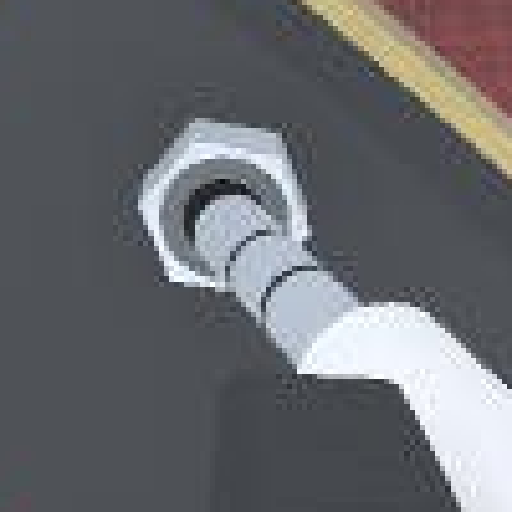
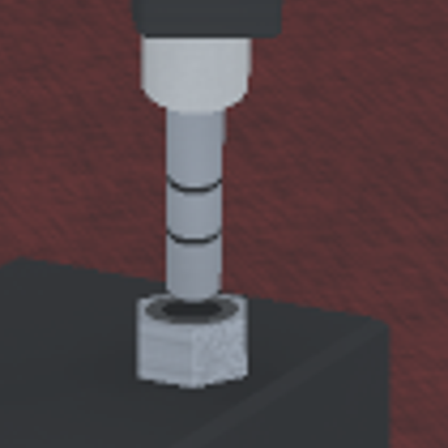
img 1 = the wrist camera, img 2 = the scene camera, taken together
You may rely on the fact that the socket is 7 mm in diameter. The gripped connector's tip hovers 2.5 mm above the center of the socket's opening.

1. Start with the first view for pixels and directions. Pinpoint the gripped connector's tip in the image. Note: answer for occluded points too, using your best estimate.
(226, 227)
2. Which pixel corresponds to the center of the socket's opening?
(224, 219)
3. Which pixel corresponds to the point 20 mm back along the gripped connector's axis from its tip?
(318, 324)
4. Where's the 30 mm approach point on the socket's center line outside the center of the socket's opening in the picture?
(219, 365)
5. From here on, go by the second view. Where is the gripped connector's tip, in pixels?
(193, 289)
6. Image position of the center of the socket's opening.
(192, 309)
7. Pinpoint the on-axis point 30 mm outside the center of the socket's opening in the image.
(189, 63)
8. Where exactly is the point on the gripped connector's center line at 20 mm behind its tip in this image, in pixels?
(194, 153)
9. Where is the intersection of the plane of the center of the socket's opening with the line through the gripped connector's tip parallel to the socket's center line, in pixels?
(193, 309)
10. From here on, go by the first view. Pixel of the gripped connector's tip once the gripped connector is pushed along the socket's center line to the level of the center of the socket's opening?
(227, 217)
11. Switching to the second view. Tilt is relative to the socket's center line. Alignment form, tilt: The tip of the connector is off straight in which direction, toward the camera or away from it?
The tip is off straight by 19.7° away from the camera.
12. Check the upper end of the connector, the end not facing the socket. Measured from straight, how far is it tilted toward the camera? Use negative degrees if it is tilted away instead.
19.7°
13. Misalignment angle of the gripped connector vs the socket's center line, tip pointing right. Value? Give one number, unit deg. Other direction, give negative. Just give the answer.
-1.1
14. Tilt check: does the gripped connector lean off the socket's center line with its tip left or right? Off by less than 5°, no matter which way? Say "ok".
ok
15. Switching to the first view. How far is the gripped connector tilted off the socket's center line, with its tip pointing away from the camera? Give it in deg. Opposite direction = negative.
-1.4
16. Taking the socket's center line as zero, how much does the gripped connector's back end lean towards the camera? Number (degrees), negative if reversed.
-1.4
